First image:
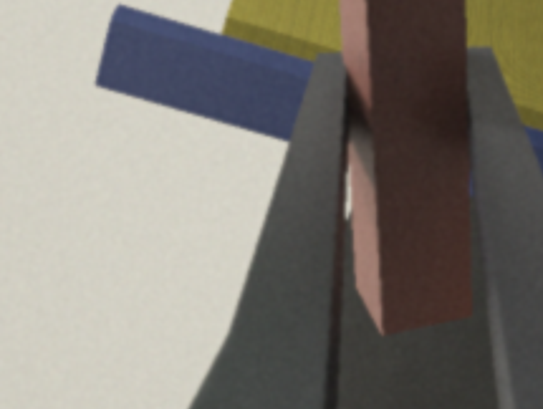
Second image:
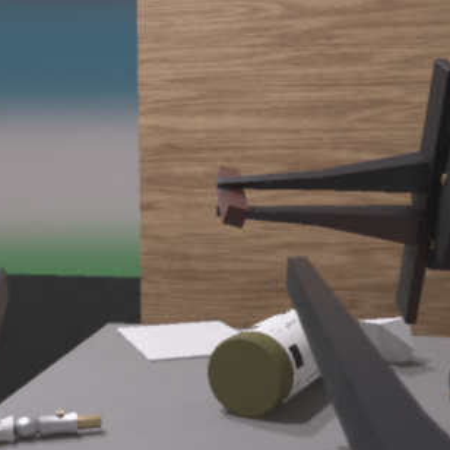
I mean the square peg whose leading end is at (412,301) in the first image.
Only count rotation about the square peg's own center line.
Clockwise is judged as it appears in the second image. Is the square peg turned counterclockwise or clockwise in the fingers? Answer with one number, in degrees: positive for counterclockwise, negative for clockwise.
-17
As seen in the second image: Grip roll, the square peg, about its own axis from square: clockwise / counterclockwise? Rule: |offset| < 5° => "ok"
clockwise
